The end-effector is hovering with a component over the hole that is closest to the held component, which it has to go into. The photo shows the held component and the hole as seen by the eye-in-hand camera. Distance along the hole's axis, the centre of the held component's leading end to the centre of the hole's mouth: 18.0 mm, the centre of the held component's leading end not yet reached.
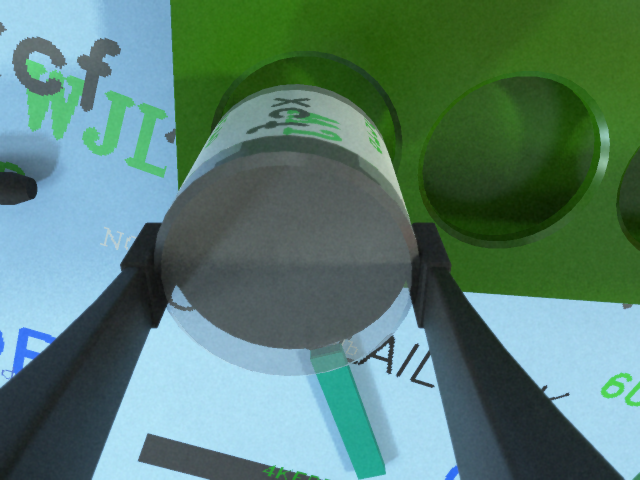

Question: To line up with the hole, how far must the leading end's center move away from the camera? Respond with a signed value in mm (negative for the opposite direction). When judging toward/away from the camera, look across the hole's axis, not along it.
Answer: -2.0

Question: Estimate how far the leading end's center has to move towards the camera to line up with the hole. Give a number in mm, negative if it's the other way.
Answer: 2.0

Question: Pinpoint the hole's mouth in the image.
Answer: (306, 150)

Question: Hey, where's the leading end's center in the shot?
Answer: (297, 175)

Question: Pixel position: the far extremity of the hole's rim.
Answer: (299, 228)

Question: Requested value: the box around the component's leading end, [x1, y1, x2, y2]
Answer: [211, 90, 383, 249]

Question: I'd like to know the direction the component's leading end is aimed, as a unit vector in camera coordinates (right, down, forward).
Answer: [0.00, -0.47, 0.88]

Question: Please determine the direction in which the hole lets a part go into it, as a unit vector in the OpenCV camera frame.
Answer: [0.00, -0.47, 0.88]

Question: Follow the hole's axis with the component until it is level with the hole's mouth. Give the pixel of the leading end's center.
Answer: (299, 155)

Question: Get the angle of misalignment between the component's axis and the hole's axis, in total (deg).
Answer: 0
